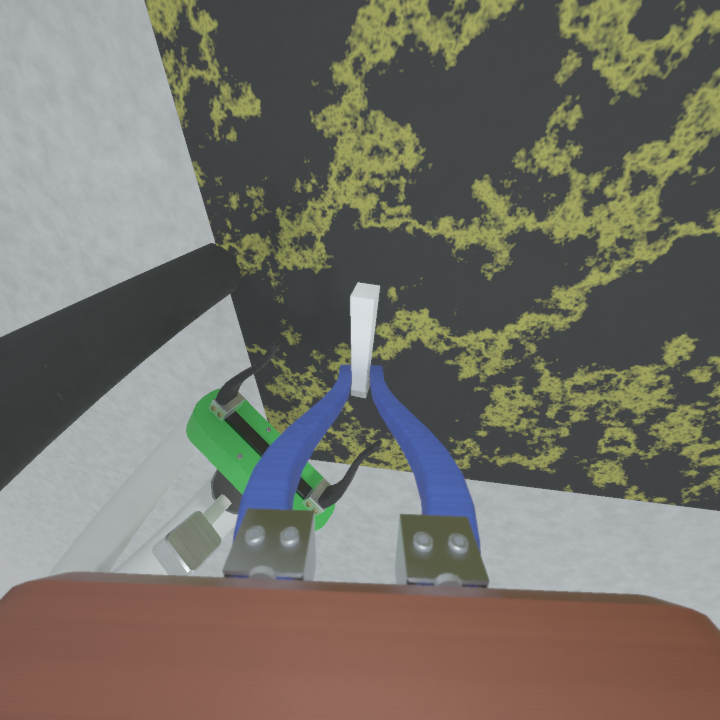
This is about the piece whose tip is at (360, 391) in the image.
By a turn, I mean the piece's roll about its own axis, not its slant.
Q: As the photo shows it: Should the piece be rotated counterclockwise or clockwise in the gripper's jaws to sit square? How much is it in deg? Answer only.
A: counterclockwise, 12 deg
